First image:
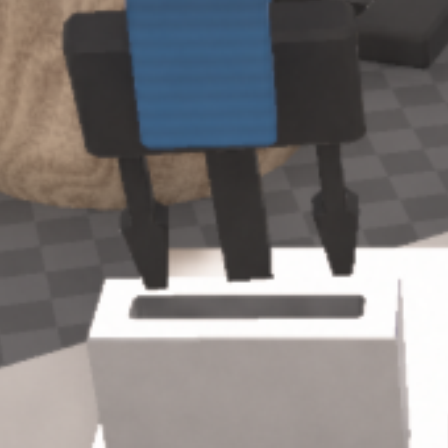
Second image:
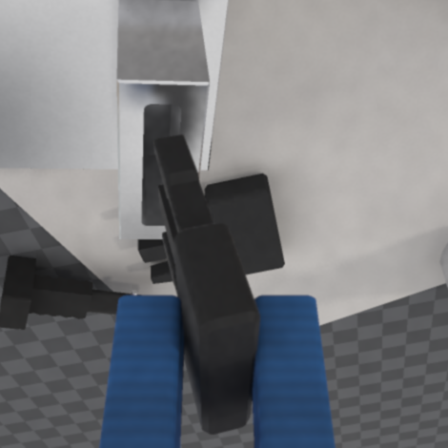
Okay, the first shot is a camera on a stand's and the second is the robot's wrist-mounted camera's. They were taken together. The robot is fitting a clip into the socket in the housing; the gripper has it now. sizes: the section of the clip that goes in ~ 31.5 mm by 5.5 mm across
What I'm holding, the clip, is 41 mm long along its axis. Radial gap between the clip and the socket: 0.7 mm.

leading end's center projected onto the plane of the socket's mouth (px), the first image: x=255, y=314
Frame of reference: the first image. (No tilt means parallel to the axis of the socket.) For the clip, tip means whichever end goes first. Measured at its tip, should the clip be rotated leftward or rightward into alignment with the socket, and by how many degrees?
Leftward, 2.1°
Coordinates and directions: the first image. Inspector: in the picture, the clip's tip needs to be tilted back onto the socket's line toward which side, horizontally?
Left
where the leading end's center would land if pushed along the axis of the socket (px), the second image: x=170, y=166
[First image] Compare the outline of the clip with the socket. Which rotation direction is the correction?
Clockwise
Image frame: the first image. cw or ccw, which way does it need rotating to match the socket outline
cw
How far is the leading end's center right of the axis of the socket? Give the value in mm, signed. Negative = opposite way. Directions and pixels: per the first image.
0.8
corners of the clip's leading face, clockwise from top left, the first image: x=145, y=265, x=352, y=250, x=354, y=275, x=144, y=291
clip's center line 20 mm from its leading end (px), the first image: x=231, y=155
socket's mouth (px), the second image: x=159, y=170
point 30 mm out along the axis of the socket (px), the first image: x=226, y=115
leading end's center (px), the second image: x=172, y=192
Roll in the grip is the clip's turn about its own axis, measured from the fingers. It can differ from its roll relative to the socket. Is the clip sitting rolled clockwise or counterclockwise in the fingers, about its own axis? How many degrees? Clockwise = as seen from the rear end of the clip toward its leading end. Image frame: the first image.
clockwise, 0.3 degrees
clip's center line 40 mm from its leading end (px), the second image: x=228, y=380
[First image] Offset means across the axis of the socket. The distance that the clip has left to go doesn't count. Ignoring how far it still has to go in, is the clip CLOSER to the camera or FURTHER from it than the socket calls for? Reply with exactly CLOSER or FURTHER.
CLOSER
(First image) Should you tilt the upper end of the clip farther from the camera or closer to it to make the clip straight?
farther
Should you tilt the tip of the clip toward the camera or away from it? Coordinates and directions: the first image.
toward
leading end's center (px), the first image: x=250, y=270
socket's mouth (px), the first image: x=248, y=306
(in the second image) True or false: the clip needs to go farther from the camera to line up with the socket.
True
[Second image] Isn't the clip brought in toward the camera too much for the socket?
Yes
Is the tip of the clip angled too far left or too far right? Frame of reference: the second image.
Too far left
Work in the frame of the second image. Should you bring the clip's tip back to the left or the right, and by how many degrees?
The right, 9.4°
